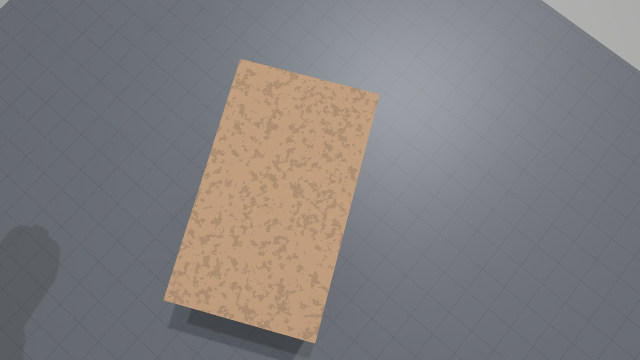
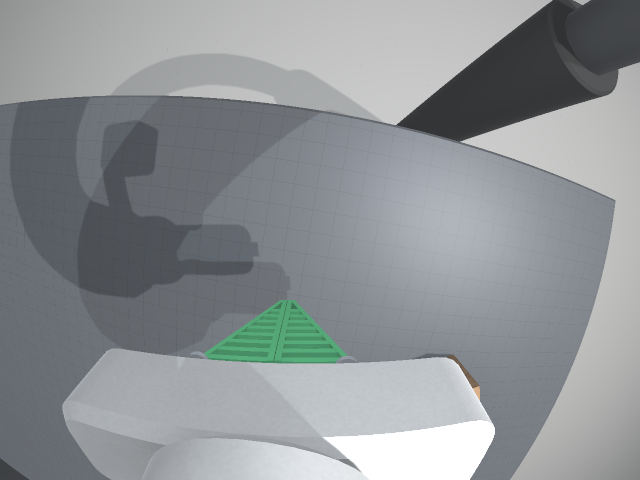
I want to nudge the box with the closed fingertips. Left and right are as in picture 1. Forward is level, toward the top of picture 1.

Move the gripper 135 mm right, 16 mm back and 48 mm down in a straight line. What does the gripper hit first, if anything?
The box
